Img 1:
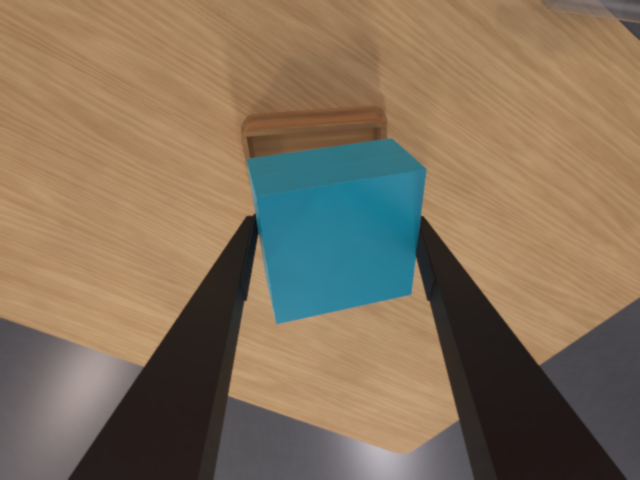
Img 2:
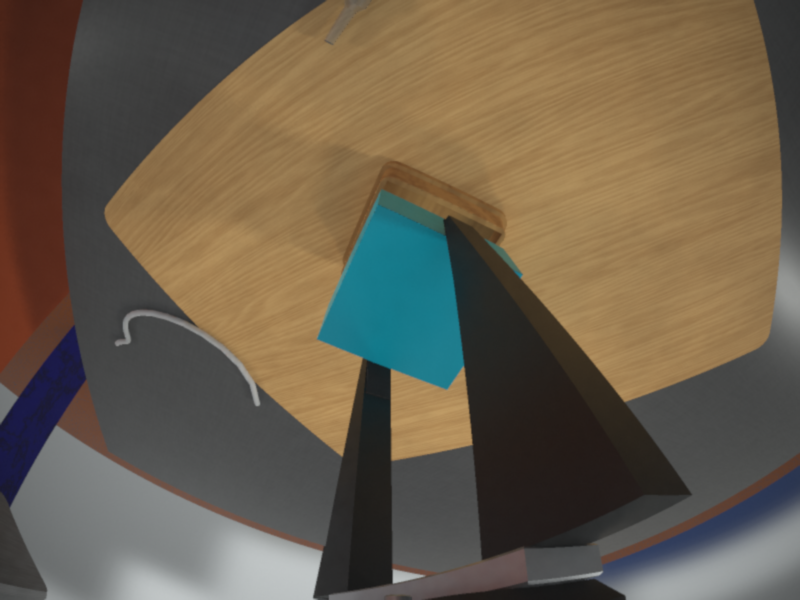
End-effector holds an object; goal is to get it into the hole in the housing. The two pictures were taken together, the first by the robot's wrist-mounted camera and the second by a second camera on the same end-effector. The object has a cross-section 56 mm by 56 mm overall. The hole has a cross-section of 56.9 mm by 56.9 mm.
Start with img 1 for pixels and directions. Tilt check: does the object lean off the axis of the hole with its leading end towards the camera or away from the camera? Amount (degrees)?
0 degrees
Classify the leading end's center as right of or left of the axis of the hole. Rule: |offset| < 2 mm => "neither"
right
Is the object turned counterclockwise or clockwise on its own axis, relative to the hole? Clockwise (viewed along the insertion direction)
clockwise
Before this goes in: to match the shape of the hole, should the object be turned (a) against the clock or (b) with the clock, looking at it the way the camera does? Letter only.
a
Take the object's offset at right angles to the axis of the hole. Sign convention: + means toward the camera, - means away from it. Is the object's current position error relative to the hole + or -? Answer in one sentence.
The error is +.
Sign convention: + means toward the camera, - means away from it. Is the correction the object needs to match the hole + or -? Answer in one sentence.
The correction is -.
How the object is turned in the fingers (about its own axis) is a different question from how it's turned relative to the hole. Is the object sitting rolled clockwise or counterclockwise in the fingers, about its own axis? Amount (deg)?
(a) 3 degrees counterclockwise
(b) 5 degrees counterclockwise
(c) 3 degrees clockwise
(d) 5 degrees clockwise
a
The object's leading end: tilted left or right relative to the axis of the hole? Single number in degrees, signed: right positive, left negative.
-14
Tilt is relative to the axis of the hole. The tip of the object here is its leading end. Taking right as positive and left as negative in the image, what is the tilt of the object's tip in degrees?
-14°
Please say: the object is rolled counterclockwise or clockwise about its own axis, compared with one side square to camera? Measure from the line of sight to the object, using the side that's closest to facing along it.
clockwise
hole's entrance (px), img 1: [317, 191]
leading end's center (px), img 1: [324, 212]
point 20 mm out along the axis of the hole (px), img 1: [317, 214]
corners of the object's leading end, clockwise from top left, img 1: [246, 158], [391, 137], [384, 253], [265, 277]
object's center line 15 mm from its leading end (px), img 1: [334, 231]
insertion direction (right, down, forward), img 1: [0.00, -0.57, 0.82]
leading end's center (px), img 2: [413, 276]
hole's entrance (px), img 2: [419, 255]
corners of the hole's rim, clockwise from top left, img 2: [387, 180], [502, 234], [444, 317], [344, 276]
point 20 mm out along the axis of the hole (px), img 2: [416, 280]
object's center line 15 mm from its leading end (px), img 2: [415, 291]
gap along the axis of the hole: 23 mm
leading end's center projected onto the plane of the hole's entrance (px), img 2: [417, 249]
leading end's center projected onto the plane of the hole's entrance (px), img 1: [323, 186]
